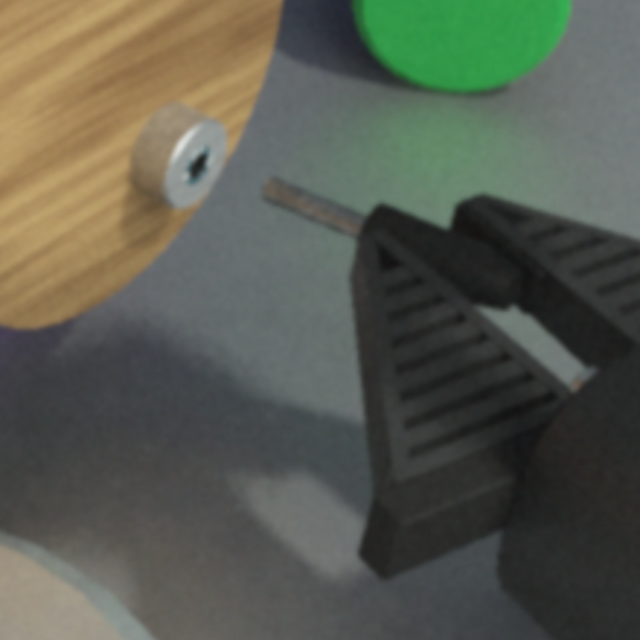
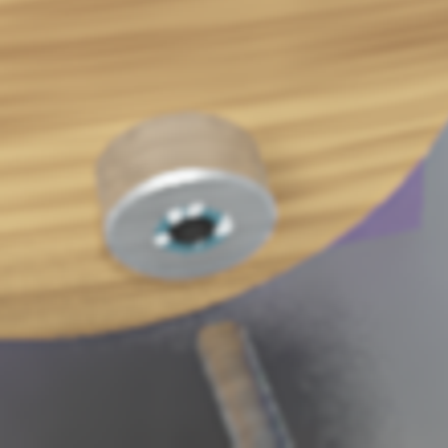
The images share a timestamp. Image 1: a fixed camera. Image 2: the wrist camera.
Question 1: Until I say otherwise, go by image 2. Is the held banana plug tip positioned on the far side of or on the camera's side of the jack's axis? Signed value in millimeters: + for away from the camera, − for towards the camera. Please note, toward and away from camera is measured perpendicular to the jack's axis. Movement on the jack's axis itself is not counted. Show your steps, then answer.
Image 2: leading end at (218, 331), jack at (191, 230)
Image 1: leading end at (266, 187), jack at (198, 165)
Let g be the gap along the axis, d the offset away from image 2's camera, and s the offset to the right in image 2
s ≈ 0.2 mm
In image 2 it looks 8.7 mm out along the axis: 0.78 g + 0.62 d = 8.7
In image 1 it looks -1.8 mm across the axis (down is positive): 0.75 d - 0.66 s = -1.8
Solving: g = 12.9 mm, d = -2.2 mm
Answer: -2.2
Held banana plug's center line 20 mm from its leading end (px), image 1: (383, 237)
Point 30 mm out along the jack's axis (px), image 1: (357, 247)
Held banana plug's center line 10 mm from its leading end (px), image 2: (256, 429)
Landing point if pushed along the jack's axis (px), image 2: (191, 215)
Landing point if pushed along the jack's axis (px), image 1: (199, 153)
